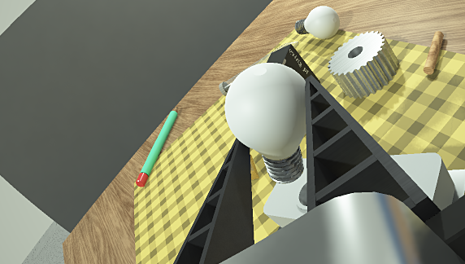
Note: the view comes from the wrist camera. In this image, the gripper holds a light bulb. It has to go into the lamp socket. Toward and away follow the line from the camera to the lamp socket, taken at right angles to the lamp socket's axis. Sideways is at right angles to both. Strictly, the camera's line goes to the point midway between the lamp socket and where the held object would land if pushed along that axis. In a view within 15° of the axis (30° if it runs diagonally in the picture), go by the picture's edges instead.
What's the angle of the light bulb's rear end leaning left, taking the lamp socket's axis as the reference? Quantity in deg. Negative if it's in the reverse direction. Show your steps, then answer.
Leading end at [286, 169]
50 mm back along its center line: [262, 81]
If it were straight, that would be at [211, 92]
The difference has a component of 43.5 px right
At about 2.68 px/mm, that's 43.5 / 2.68 = 16.2 mm
Its rear end leans asin(16.2 / 50) = 19° that way, so its leading end points left
Answer: -19

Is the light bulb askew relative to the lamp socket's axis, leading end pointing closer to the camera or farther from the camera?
farther

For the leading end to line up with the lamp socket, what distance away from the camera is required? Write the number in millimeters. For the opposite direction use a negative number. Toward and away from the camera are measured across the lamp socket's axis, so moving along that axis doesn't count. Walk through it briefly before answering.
Leading end at [286, 169], lamp socket at [313, 190]
Gap along the axis ≈ 23.4 mm
Pushed straight in, it lands at [313, 197]
Its miss has a component of 4.7 px closer to the camera
Scale that way ≈ 1.32 px/mm
Offset = 4.7 / 1.32 = 3.6 mm
Answer: 3.6

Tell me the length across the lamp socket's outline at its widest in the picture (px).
35 px

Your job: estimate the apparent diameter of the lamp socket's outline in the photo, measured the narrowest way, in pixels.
23 px

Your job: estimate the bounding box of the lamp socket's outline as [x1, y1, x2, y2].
[298, 176, 329, 206]

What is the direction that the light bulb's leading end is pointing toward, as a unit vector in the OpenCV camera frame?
[0.19, 0.79, 0.59]
